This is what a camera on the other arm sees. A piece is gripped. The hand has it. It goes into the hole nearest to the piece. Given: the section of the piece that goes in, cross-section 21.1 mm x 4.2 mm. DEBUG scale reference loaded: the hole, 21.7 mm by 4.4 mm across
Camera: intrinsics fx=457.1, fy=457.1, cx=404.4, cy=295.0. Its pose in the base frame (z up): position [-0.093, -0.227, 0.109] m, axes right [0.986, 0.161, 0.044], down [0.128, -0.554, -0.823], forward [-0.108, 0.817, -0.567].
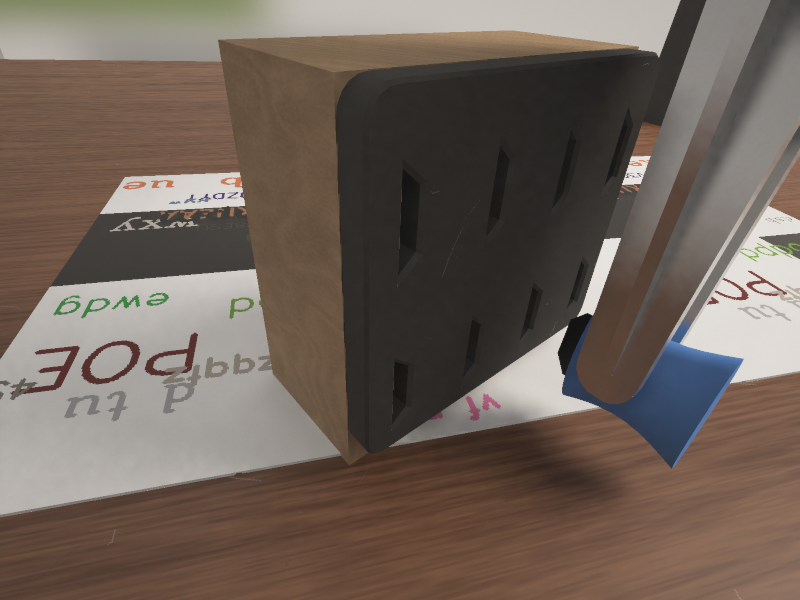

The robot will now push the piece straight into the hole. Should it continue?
No. Turn the piece 9° counterclockwise, as seen from its back end. Then slide it straight in.
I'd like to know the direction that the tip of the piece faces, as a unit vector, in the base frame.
[-0.77, 0.64, 0.00]
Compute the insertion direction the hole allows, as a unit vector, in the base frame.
[-0.77, 0.64, 0.00]
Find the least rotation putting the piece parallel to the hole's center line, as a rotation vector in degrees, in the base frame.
[0, 0, 0]
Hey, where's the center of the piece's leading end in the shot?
(565, 335)
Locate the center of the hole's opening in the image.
(531, 314)
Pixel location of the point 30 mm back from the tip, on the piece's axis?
(669, 396)
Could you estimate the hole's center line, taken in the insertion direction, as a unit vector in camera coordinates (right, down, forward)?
[-0.65, -0.45, 0.61]
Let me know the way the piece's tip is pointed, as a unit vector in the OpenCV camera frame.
[-0.65, -0.46, 0.61]
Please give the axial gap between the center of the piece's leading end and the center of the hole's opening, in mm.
12 mm
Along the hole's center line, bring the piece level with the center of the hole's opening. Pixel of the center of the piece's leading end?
(531, 315)
